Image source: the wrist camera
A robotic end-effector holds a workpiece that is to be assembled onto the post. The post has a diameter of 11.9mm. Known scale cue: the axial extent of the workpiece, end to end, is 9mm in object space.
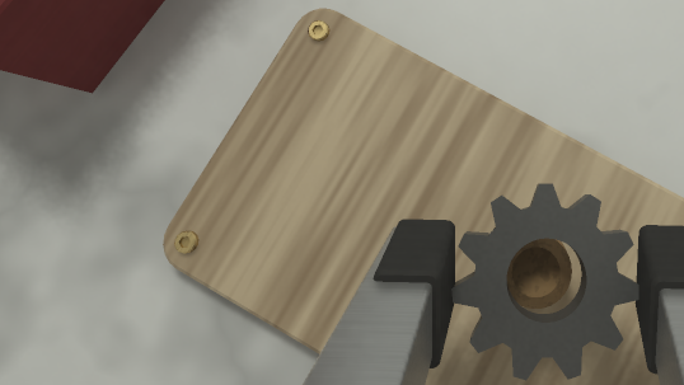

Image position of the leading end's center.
(544, 274)

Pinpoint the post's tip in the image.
(536, 272)

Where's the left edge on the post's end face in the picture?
(511, 272)

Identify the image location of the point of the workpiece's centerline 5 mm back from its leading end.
(545, 277)

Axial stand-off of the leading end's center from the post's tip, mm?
Hard to tell when looking along the axis: probably 0 to 9 mm. A side view would settle it.

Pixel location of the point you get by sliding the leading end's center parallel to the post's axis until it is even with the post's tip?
(544, 273)

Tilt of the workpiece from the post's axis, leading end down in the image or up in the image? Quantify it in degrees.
1 deg up

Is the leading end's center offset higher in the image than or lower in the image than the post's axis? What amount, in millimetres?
0 mm

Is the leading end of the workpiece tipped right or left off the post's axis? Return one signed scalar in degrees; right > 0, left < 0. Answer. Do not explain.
-3

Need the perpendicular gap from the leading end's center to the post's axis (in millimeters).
1
